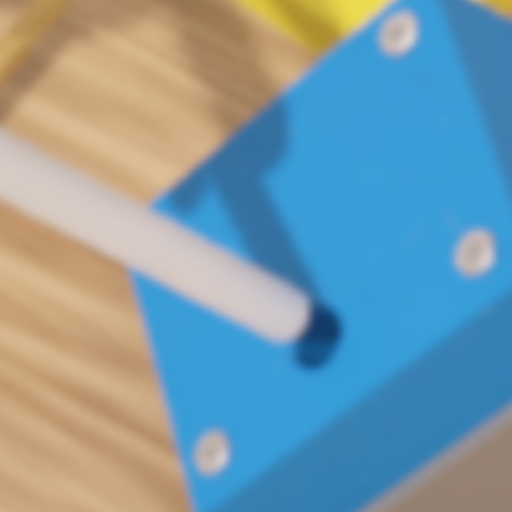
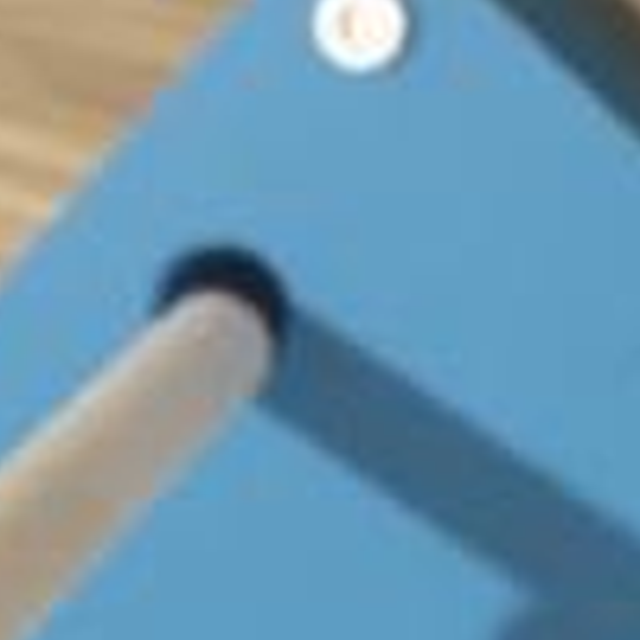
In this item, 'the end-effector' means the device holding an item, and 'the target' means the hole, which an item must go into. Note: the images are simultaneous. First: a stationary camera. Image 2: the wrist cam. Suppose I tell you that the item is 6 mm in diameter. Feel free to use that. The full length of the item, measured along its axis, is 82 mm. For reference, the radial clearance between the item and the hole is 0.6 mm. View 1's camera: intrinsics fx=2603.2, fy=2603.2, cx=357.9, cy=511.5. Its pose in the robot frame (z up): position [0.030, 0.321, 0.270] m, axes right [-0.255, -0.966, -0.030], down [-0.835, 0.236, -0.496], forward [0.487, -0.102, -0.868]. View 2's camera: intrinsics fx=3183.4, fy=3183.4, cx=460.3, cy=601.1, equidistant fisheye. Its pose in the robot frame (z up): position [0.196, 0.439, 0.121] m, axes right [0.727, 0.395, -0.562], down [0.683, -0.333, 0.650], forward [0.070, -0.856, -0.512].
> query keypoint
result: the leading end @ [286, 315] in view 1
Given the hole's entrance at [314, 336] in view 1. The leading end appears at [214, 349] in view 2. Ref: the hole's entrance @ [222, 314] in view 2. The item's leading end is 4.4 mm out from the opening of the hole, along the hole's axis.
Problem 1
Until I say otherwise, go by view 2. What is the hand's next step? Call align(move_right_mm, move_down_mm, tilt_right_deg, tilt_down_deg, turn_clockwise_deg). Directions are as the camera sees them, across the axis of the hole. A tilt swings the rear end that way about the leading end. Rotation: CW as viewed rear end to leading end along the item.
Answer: align(-0.6, -1.0, 2, -4, 0)
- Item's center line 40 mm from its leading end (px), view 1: [30, 179]
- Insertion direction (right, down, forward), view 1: [0.66, 0.22, 0.72]
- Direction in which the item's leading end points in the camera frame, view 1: [0.61, 0.28, 0.74]
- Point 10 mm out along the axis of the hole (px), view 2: [177, 350]
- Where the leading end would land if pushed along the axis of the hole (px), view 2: [234, 333]
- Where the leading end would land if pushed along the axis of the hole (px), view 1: [313, 326]

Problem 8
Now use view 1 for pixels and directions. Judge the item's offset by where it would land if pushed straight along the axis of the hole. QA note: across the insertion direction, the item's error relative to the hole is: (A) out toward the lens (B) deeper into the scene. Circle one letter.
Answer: B

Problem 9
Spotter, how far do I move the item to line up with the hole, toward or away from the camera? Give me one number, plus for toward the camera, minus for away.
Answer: +1 mm
